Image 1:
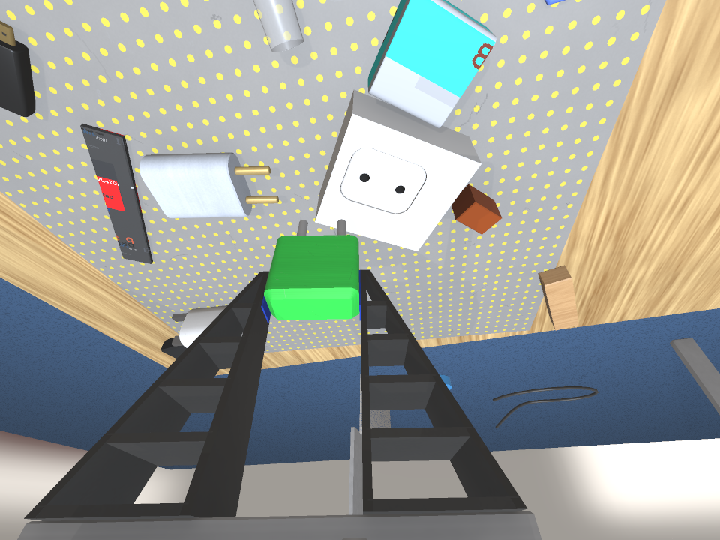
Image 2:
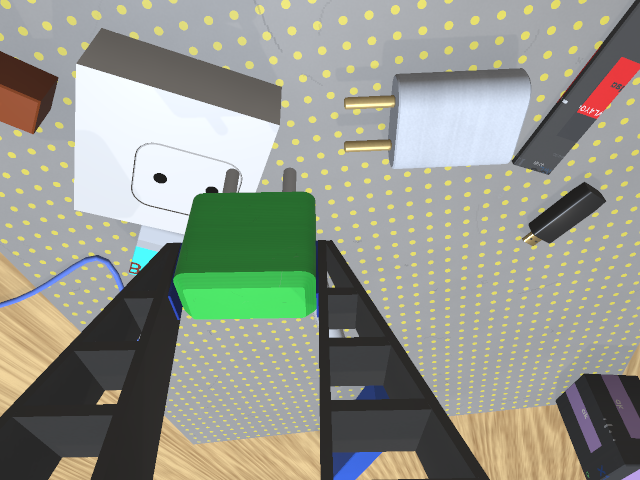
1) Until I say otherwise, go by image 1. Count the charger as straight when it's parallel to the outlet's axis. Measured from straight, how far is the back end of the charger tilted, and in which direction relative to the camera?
2°, toward the camera
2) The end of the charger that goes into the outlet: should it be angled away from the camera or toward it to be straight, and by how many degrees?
Toward the camera, 2°
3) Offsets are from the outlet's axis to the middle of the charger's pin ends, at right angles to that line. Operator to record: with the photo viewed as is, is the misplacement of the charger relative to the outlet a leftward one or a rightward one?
Leftward
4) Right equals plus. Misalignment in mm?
-29 mm
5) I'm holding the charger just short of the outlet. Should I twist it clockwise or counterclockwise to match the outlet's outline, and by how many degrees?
Clockwise, 21 degrees.
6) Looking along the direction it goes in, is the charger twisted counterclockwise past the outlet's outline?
Yes.
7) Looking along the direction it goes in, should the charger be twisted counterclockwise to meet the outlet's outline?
No.
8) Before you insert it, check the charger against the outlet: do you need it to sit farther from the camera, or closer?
Closer
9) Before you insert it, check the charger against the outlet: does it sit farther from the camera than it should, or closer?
Farther
